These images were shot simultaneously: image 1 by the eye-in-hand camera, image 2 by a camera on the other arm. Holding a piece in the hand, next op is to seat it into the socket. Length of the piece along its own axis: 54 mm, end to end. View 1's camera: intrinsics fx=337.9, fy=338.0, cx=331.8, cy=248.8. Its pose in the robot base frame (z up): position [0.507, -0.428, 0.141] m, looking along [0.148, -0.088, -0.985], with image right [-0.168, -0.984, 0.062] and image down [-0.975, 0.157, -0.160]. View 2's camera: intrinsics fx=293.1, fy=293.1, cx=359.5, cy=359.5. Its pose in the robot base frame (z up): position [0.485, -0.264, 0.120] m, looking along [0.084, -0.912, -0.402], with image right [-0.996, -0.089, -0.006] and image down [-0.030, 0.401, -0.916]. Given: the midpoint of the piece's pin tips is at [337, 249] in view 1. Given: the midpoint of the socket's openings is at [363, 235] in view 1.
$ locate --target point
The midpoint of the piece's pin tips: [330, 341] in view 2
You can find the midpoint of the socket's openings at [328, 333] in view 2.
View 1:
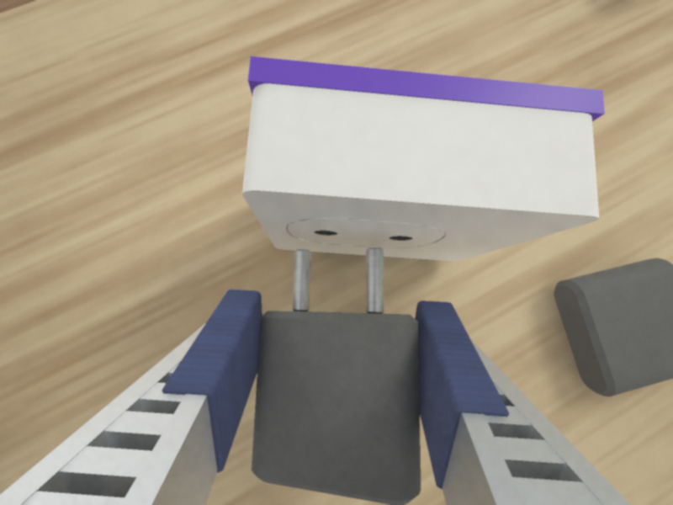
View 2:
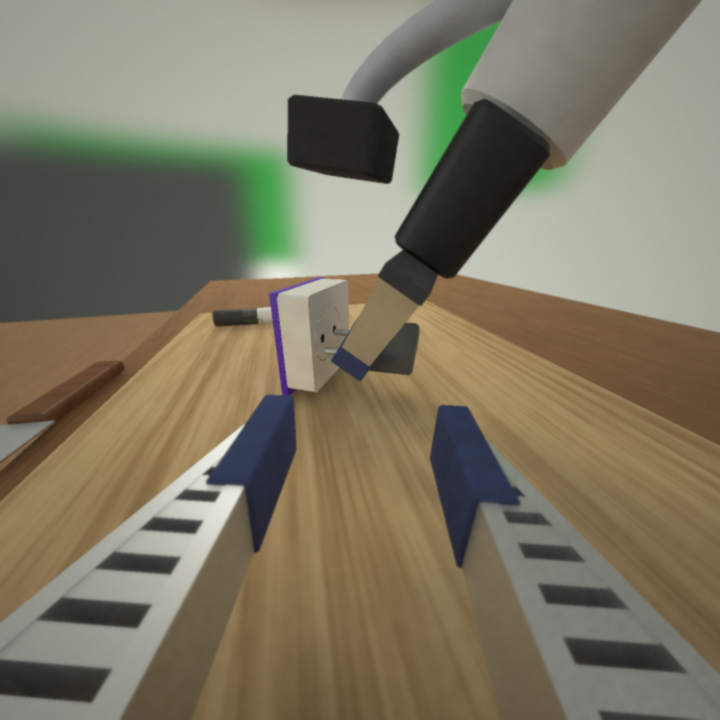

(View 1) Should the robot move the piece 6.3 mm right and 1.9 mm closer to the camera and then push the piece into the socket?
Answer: Not yet. Turn the piece 19° clockwise, as seen from its tail end. Then make that move, and slide it straight in.

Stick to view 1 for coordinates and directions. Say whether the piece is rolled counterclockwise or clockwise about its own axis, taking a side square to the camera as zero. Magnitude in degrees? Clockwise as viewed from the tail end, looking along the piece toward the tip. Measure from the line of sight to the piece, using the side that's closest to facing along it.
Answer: 15° counterclockwise

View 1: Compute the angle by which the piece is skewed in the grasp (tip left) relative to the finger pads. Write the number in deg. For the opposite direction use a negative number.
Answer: 2

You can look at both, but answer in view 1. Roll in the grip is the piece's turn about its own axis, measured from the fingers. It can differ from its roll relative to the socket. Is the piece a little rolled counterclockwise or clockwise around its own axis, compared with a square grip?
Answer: Counterclockwise
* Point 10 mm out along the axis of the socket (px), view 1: [361, 275]
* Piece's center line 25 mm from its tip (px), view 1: [335, 350]
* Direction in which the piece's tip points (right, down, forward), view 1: [0.02, -0.98, 0.17]
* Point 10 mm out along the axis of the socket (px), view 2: [343, 335]
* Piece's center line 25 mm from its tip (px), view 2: [368, 344]
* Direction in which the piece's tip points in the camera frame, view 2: [-0.96, -0.10, 0.26]
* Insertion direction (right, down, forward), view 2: [-0.95, -0.12, 0.29]
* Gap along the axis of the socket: 3.5 mm
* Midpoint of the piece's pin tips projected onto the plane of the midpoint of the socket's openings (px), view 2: [325, 340]
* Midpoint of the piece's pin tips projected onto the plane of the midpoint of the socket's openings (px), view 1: [338, 236]

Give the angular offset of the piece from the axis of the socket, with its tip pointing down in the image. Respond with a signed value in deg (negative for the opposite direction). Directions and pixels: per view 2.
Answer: 1
